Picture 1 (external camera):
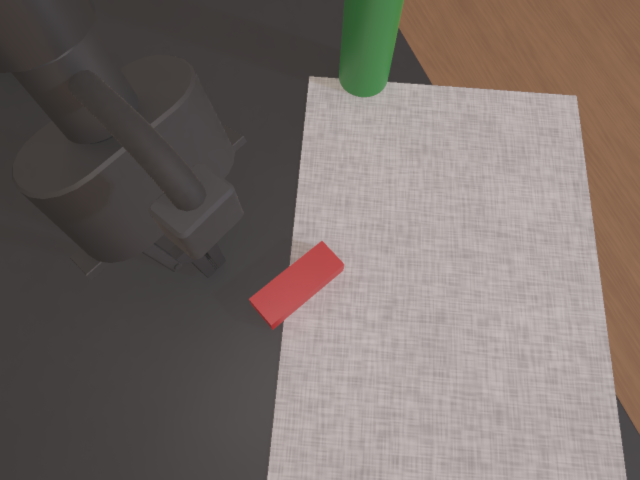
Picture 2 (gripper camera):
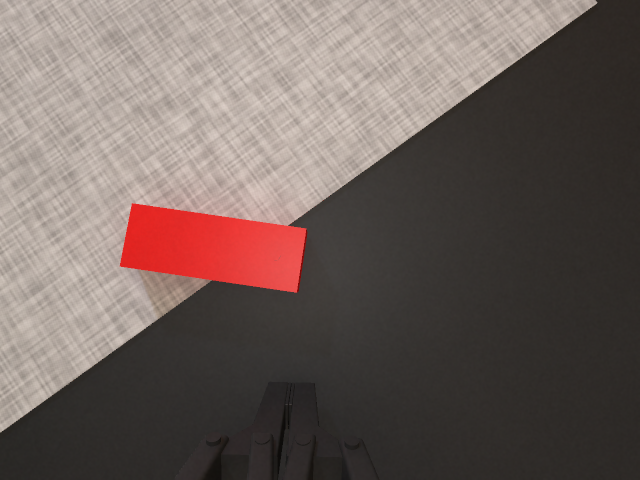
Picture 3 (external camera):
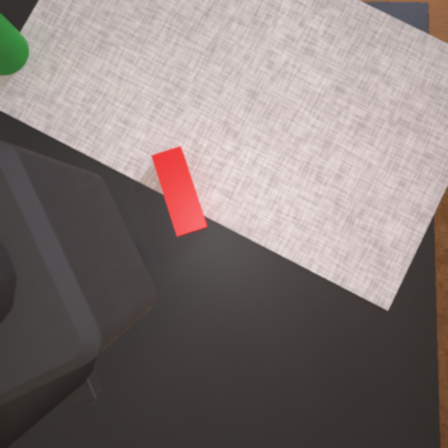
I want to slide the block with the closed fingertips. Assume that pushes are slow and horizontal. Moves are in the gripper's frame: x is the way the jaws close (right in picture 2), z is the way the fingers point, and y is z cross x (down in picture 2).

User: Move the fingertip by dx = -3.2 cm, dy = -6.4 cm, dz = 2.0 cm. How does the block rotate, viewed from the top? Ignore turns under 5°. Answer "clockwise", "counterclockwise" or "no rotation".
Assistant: counterclockwise
